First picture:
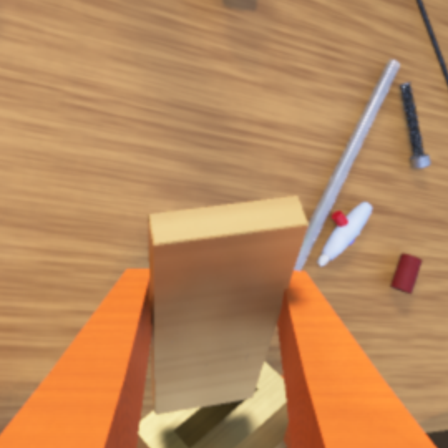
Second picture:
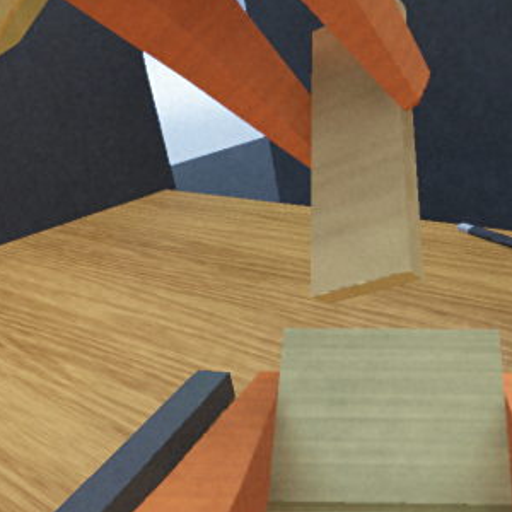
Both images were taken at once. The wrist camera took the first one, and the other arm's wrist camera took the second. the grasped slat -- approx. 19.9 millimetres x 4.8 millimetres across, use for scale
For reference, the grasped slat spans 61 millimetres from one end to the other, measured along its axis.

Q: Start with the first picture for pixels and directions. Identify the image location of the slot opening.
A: (216,409)
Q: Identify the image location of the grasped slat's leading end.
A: (202,395)
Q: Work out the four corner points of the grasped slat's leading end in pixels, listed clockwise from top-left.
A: (151,391), (247,375), (252,398), (155,415)
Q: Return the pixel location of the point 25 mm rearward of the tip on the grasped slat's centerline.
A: (210,341)
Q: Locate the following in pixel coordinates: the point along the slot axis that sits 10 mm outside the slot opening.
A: (218,387)
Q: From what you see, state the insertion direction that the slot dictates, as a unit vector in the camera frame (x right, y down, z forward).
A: [-0.02, 0.71, 0.70]
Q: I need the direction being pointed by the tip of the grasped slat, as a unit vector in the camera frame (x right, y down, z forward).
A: [-0.05, 0.63, 0.77]
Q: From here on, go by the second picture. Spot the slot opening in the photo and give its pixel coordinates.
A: (390,351)
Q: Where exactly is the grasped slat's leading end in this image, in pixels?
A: (365,288)
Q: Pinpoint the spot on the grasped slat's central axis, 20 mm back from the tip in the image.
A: (362,188)
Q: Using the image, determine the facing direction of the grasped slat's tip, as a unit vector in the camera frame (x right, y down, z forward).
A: [0.03, 0.92, -0.38]
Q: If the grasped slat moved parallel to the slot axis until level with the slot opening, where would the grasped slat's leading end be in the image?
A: (364,351)
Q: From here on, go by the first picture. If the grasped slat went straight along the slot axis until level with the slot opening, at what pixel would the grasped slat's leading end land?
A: (200,420)
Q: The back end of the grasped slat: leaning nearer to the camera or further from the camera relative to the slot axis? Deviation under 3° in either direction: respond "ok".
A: nearer
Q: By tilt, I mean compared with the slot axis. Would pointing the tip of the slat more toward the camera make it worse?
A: No
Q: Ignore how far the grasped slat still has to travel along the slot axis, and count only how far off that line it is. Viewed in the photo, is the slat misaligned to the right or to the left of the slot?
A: Left
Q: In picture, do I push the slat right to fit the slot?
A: Yes
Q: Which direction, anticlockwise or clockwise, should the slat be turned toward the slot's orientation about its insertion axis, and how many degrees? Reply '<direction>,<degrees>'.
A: anticlockwise,30
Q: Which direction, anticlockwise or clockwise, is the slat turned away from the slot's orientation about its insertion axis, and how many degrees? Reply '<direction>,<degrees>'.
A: clockwise,30
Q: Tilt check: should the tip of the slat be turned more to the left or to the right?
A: right
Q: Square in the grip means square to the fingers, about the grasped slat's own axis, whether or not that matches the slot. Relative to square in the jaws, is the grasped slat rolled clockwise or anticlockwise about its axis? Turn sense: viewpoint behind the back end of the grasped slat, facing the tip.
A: anticlockwise
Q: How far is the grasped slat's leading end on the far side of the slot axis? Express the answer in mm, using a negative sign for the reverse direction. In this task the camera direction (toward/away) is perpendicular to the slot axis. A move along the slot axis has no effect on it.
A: -2.9
